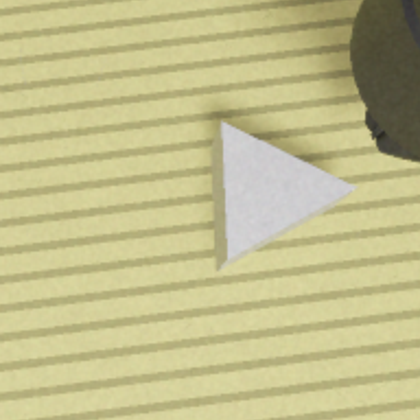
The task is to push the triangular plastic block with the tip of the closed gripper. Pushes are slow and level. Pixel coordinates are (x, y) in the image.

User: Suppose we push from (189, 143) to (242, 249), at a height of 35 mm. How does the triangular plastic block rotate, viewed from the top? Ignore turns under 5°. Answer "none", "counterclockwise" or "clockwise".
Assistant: counterclockwise
